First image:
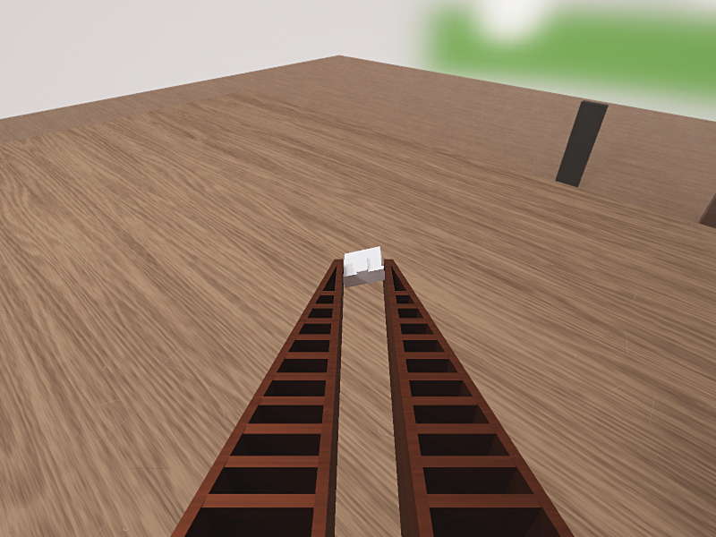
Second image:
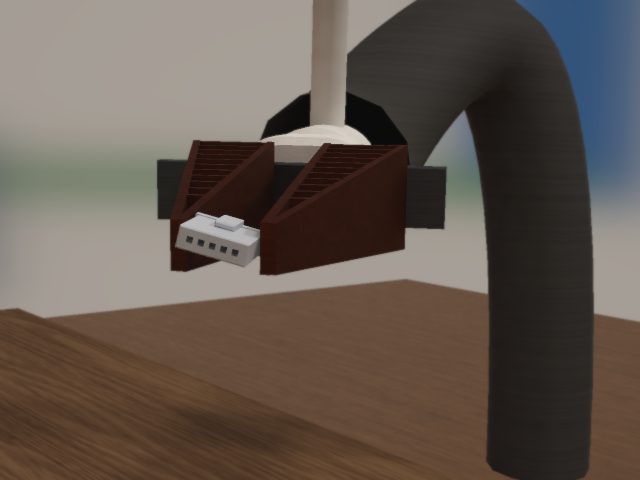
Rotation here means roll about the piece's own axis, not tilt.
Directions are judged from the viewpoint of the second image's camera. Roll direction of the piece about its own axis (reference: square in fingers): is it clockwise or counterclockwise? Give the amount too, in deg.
14° clockwise
